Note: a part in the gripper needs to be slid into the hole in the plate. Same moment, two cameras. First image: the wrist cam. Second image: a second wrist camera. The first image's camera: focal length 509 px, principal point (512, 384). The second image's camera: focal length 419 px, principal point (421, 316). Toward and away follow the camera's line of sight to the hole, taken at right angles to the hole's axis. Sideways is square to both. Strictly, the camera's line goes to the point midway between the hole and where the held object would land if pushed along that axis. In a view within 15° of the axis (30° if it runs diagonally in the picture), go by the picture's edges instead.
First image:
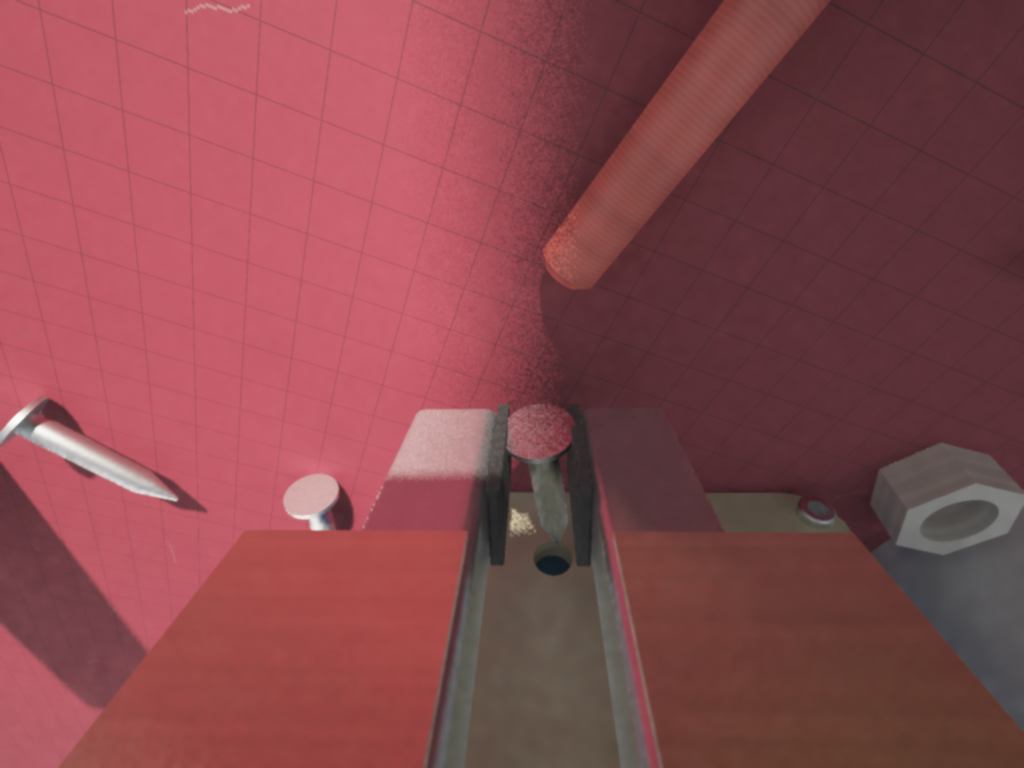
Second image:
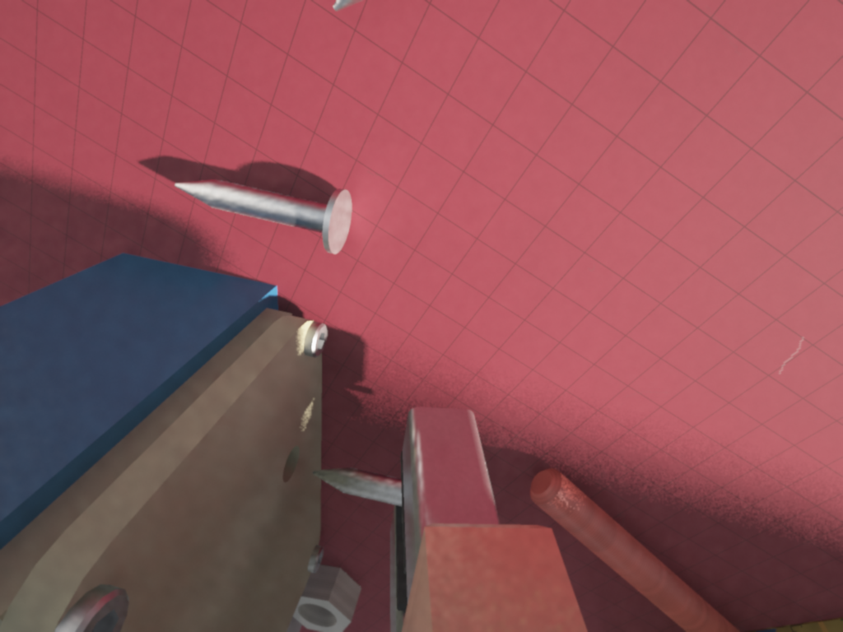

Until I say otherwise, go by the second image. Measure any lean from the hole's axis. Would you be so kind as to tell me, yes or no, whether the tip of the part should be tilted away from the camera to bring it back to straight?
No
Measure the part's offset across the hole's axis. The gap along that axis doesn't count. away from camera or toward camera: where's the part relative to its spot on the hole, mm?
away from camera, 0.8 mm
